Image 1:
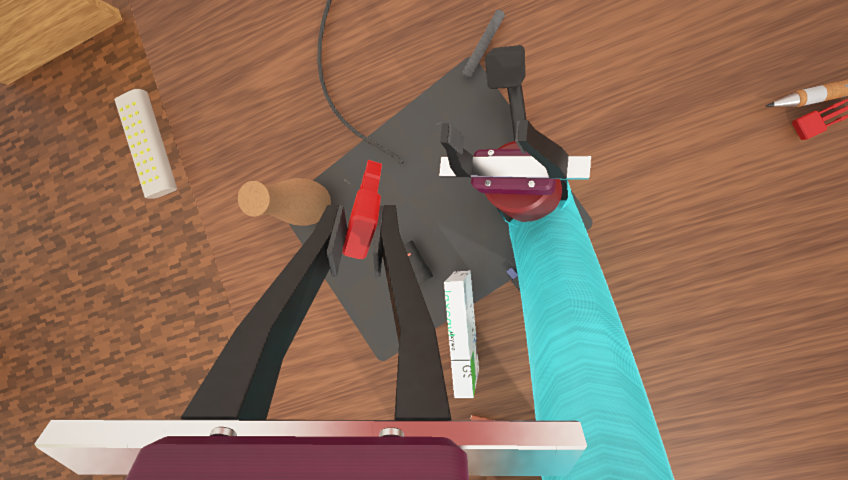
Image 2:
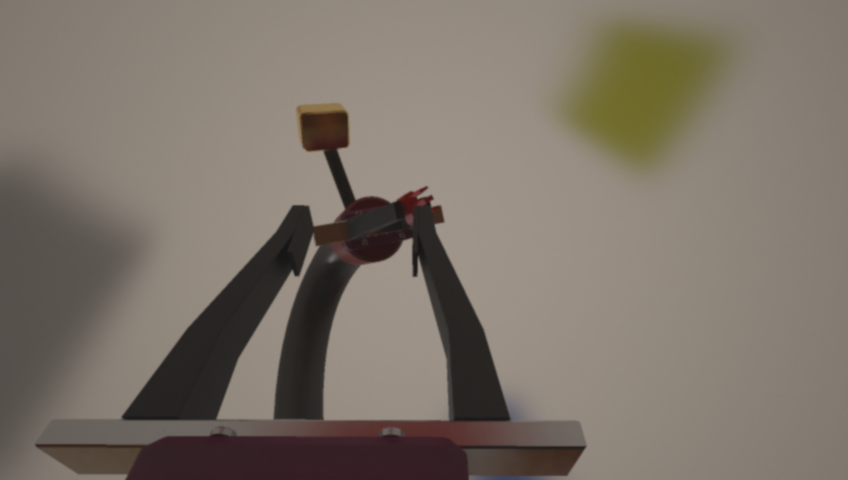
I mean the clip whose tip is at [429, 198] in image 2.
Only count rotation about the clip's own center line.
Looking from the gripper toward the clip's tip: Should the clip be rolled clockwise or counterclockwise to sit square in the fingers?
counterclockwise
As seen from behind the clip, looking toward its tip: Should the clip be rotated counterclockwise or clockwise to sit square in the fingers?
counterclockwise
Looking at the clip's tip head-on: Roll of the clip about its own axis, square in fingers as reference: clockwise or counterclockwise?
counterclockwise
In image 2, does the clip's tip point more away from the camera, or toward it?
toward
